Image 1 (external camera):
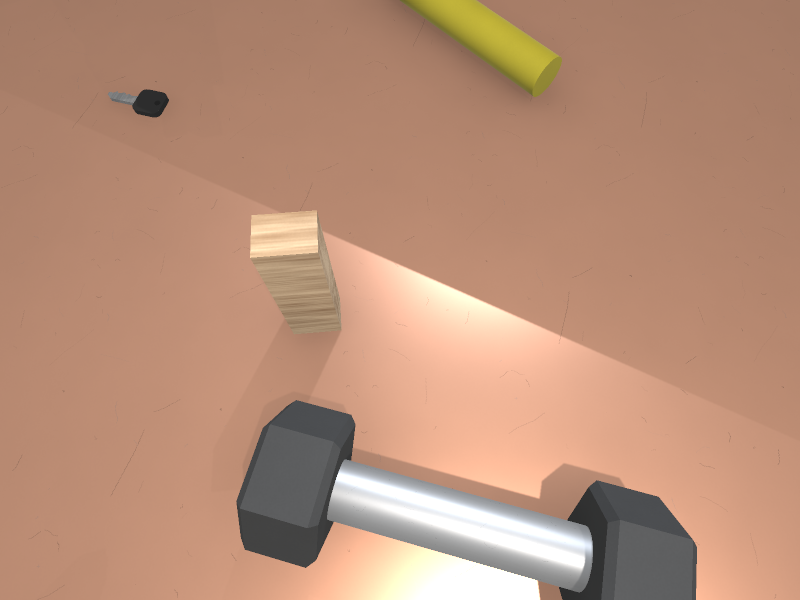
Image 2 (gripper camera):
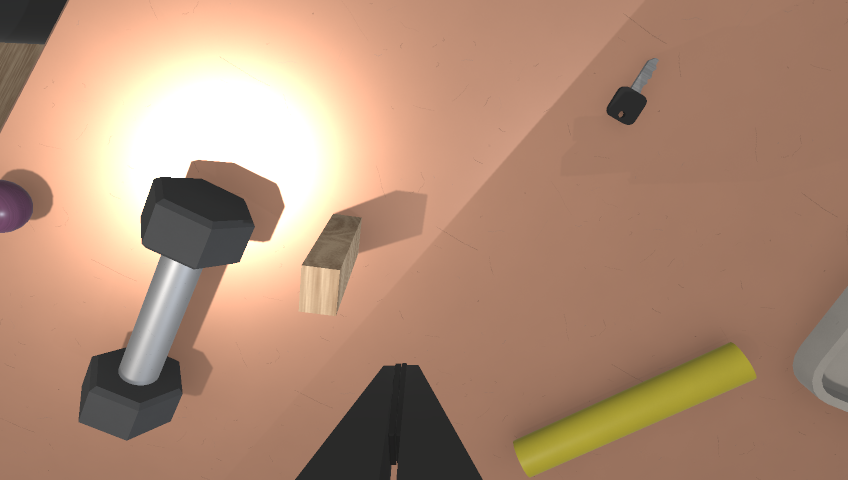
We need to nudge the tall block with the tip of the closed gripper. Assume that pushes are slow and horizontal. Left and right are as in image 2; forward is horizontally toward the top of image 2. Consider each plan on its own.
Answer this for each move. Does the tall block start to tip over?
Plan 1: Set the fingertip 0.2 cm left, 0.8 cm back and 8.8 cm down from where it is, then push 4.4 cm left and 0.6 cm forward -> Yes
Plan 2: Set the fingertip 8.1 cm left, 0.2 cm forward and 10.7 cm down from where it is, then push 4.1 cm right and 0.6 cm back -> Yes
